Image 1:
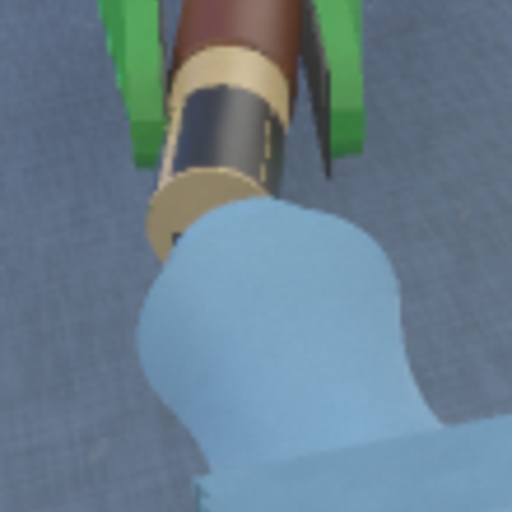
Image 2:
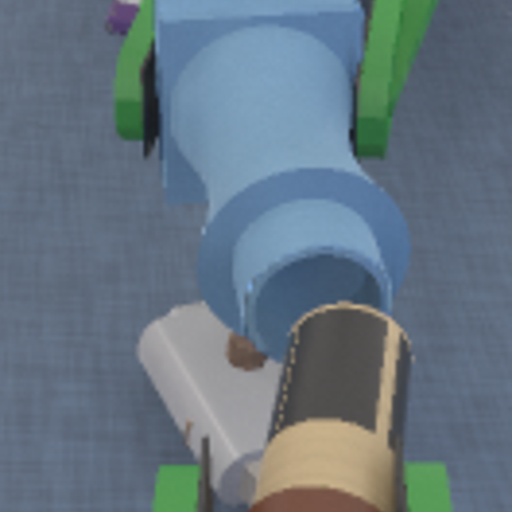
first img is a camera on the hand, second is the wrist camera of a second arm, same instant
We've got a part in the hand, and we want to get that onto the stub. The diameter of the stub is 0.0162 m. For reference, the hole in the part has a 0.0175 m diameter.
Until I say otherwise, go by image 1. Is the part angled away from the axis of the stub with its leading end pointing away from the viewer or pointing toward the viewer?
Away
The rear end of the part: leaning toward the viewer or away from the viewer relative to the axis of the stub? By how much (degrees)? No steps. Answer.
3° toward
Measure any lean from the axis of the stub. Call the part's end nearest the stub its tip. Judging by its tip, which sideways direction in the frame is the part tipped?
Left
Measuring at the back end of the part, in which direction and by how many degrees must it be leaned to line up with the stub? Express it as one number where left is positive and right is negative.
+16°
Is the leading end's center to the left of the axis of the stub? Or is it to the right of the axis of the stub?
Right
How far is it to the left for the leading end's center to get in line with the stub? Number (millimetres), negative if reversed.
5.0
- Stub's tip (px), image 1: (212, 227)
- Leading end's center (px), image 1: (249, 271)
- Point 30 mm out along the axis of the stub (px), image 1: (191, 376)
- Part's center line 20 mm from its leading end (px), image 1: (290, 369)
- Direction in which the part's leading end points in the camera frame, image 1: [-0.30, -0.51, 0.80]
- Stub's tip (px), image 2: (349, 355)
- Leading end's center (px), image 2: (318, 308)
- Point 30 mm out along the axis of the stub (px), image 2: (368, 226)
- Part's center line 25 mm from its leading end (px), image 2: (289, 207)
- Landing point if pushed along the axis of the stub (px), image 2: (309, 353)
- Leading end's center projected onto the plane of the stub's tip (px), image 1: (253, 228)
